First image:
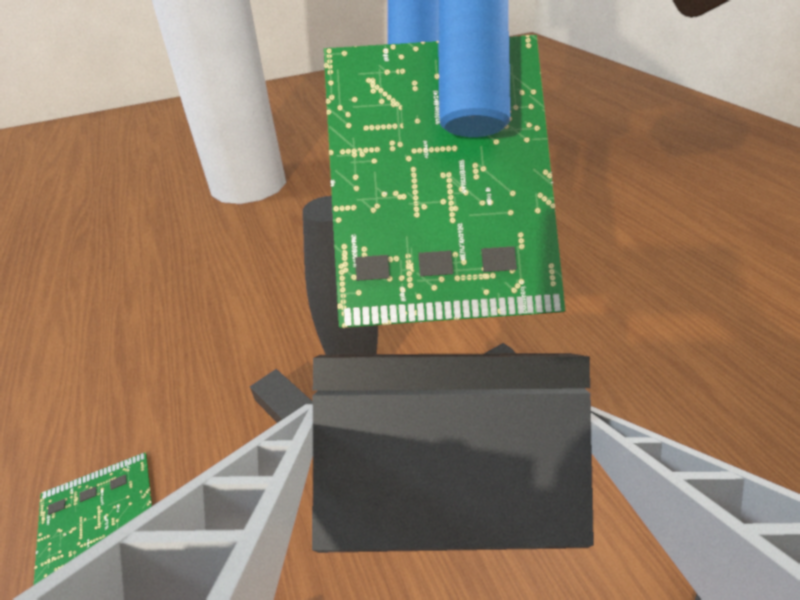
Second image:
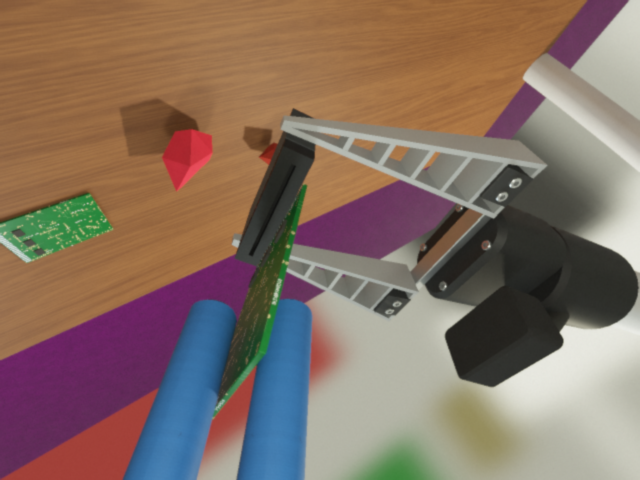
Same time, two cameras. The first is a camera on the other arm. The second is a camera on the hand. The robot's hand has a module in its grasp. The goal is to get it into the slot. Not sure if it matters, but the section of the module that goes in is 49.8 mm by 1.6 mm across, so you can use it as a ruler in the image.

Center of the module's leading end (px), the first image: (452, 320)
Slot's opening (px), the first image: (448, 355)
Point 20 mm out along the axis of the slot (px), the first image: (448, 268)
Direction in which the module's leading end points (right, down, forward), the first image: [0.07, 0.99, -0.11]
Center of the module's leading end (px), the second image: (278, 231)
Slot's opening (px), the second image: (269, 215)
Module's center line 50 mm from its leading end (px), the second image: (244, 342)
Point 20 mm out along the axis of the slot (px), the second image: (262, 246)
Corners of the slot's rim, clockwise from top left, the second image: (291, 164), (296, 166), (252, 256), (248, 254)
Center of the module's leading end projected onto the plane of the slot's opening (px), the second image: (281, 218)
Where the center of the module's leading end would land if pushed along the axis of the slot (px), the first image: (452, 356)
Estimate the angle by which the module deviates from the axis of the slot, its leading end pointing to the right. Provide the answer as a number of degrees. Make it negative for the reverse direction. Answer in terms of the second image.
4
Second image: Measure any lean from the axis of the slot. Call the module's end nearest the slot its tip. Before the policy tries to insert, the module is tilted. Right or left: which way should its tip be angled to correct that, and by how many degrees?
Left, 4 degrees
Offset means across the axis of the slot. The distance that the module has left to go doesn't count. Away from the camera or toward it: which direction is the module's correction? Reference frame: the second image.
Toward the camera.
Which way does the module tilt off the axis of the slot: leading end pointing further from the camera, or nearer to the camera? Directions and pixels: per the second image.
Nearer
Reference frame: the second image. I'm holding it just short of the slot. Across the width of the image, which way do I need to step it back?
To the left.
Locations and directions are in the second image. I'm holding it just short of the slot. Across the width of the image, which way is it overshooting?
To the right.
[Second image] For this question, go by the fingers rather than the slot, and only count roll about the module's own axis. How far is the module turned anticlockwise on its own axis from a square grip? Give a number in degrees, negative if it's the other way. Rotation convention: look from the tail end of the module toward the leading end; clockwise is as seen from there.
-29
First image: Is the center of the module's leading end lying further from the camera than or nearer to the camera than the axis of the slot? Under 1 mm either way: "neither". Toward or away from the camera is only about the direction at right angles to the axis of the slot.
Nearer
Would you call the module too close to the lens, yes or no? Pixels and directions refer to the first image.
Yes
